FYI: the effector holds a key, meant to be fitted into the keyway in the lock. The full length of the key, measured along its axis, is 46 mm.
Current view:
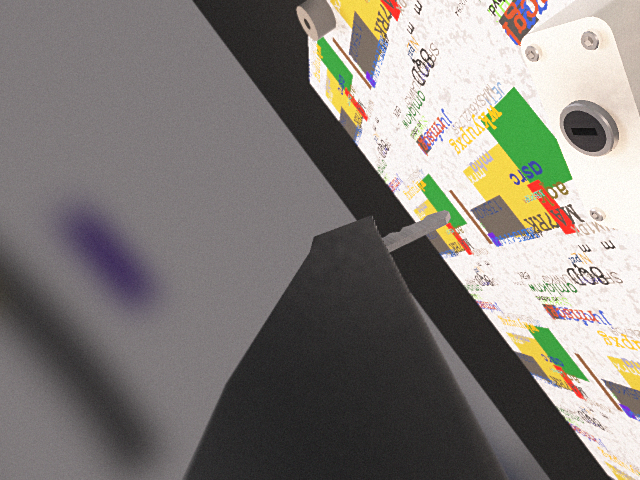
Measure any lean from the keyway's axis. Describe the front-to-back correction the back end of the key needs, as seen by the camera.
Leaning away from the camera

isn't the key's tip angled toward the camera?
no

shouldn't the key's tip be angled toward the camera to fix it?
yes

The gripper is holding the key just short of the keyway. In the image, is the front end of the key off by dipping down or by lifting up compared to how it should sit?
down

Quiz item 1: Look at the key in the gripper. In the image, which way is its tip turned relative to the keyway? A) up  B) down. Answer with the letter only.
B

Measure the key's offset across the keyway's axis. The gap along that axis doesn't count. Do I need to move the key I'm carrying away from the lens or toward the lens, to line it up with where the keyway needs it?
I need to move it toward the lens.

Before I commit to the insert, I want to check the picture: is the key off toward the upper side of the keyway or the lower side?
It's off toward the upper side in the picture.
